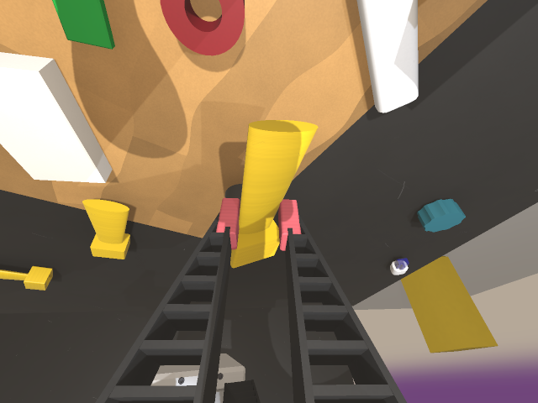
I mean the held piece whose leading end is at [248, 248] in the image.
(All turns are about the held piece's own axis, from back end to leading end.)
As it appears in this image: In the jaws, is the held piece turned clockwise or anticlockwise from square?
anticlockwise
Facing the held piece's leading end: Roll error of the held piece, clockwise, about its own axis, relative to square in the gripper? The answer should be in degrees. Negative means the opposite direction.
27
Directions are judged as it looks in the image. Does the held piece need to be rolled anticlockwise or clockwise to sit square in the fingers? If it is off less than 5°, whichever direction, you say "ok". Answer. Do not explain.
clockwise
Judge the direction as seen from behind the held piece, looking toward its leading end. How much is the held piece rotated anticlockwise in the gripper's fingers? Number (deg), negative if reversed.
27
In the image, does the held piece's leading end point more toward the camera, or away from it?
away
